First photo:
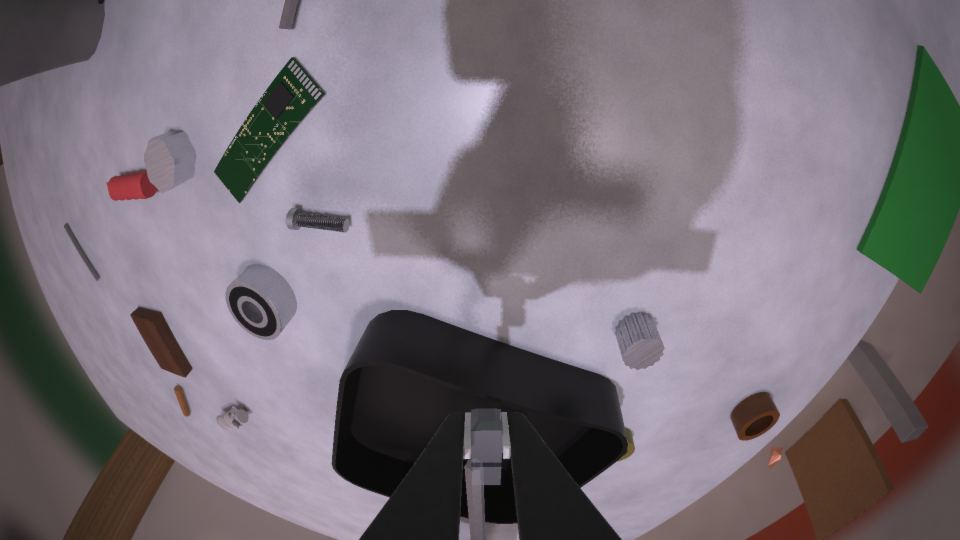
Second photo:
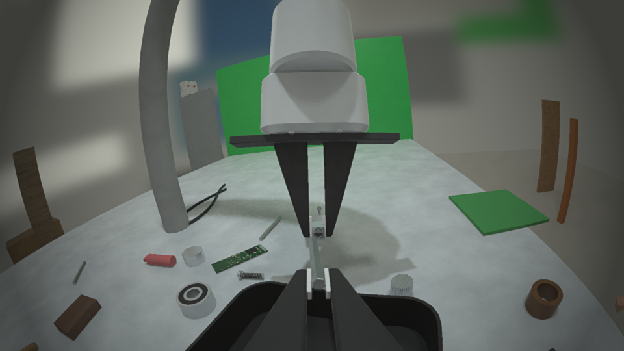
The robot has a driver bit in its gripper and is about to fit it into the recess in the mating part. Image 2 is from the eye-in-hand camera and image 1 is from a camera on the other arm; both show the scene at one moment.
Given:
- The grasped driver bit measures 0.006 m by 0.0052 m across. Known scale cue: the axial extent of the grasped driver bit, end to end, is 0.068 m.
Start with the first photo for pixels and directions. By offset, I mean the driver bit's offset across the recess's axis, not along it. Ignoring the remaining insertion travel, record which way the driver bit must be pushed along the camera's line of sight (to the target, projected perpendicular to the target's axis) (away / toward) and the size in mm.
Toward, 4.8 mm
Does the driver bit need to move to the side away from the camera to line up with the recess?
No
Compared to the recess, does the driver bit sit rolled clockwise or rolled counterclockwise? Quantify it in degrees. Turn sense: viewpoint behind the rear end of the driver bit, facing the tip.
17° counterclockwise
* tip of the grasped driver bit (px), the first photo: (473, 463)
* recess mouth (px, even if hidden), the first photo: (486, 474)
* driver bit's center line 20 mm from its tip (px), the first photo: (475, 501)
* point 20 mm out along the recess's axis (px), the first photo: (485, 511)
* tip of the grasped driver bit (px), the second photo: (313, 240)
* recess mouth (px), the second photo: (318, 233)
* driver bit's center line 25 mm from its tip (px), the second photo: (314, 251)
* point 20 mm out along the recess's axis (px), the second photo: (319, 241)
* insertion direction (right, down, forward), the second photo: [-0.01, 0.01, 1.00]
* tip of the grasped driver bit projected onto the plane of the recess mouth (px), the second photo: (313, 240)
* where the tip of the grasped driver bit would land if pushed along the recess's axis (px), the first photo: (473, 463)
